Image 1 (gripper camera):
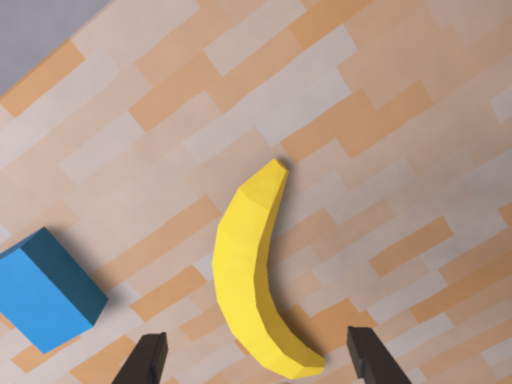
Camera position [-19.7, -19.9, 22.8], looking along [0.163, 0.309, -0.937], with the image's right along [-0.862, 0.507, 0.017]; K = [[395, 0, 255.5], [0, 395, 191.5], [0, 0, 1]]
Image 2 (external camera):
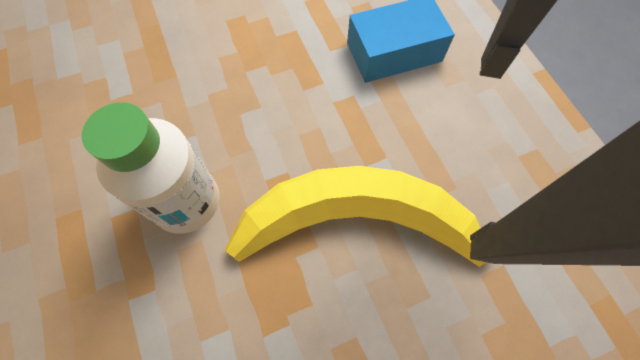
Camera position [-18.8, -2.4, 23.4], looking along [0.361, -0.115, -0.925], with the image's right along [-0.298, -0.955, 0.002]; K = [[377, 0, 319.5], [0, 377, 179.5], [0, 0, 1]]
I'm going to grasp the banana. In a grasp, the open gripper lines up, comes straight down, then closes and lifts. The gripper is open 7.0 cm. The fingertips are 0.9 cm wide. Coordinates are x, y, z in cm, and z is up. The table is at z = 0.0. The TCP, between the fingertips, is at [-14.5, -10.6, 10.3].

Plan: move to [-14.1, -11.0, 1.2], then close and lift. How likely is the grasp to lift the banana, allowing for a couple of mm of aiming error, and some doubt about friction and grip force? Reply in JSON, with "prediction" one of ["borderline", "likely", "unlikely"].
{"prediction": "borderline"}
